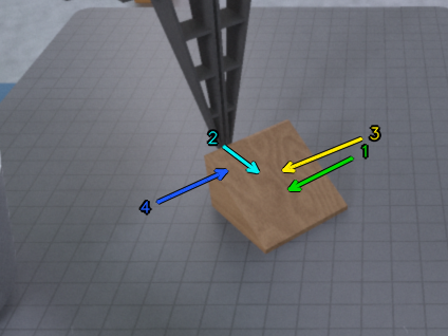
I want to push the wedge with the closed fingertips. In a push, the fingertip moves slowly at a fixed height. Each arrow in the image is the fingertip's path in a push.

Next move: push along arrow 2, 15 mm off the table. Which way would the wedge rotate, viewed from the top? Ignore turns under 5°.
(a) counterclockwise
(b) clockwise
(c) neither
c
